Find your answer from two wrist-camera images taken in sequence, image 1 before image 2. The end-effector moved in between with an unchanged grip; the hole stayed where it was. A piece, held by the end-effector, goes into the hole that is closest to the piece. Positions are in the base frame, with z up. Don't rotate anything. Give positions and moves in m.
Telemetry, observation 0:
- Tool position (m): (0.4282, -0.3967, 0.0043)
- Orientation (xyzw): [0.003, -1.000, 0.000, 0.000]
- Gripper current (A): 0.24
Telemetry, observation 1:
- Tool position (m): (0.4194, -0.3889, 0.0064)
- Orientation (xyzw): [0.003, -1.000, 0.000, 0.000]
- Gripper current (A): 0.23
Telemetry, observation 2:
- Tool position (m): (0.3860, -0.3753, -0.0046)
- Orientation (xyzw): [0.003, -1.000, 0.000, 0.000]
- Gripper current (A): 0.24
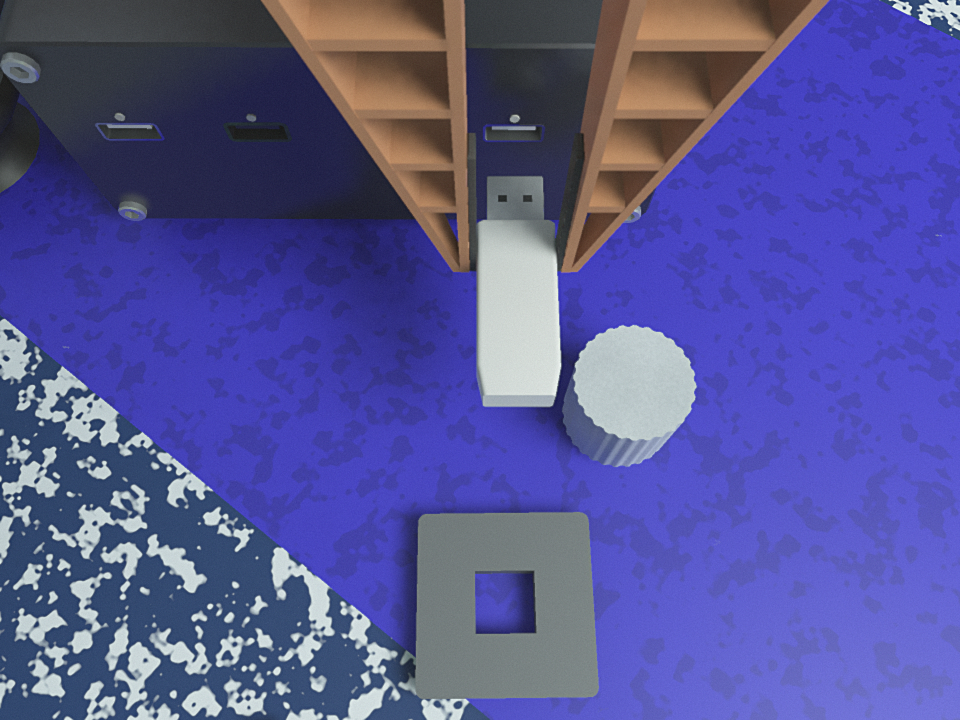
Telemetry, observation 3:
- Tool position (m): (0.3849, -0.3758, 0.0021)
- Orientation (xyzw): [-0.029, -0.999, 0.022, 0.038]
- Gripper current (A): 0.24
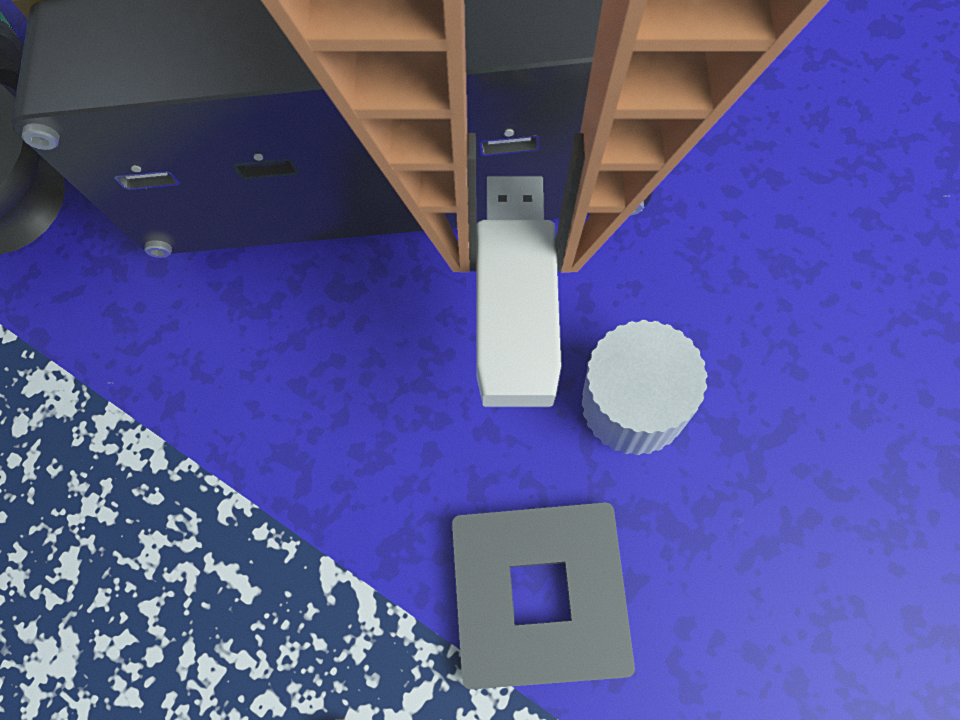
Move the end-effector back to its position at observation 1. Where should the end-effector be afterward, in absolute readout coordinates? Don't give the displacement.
(0.4194, -0.3889, 0.0064)

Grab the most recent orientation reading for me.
[-0.029, -0.999, 0.022, 0.038]
